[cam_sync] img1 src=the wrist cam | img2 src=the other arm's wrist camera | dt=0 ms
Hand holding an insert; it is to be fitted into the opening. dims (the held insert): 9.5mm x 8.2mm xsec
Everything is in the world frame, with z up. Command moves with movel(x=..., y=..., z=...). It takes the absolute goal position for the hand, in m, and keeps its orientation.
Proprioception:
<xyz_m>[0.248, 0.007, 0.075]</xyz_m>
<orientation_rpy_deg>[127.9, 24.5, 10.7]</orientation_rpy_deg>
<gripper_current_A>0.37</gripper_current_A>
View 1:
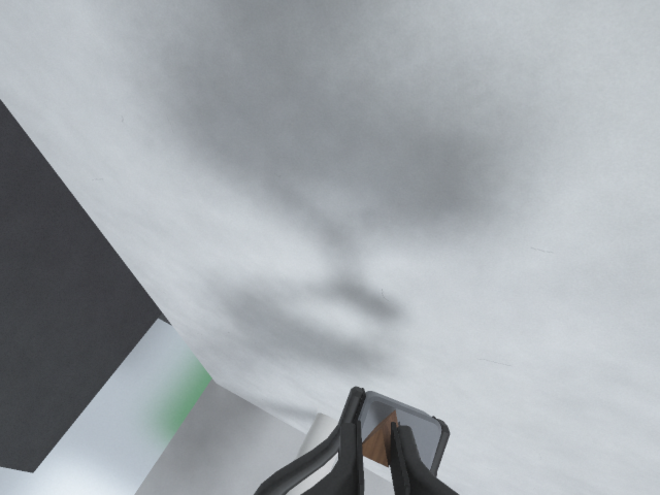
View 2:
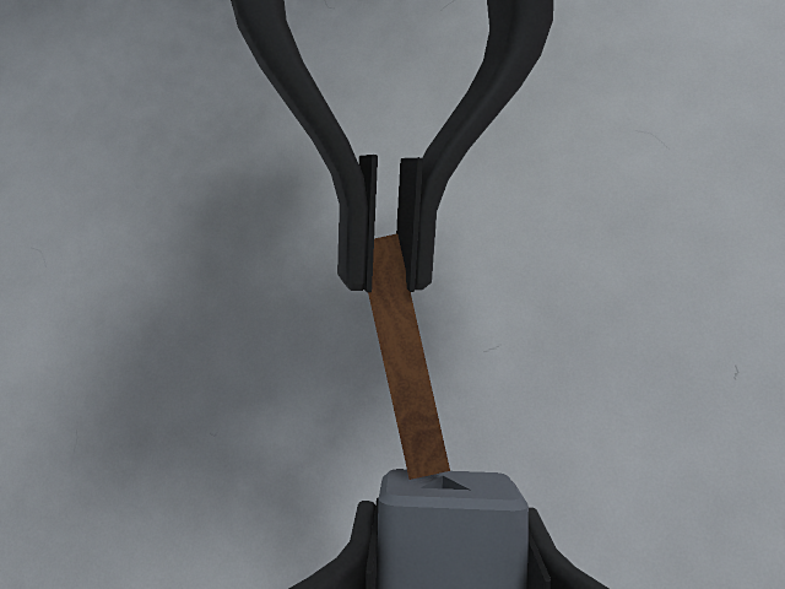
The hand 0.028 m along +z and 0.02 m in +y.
movel(x=0.248, y=0.027, z=0.103)
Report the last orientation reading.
[127.9, 24.5, 10.7]
